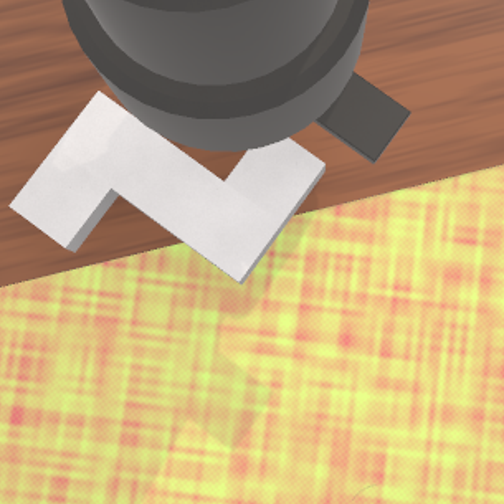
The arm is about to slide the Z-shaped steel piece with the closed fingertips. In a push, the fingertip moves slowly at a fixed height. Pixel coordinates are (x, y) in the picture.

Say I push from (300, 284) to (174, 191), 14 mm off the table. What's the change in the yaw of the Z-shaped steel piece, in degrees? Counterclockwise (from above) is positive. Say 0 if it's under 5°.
0
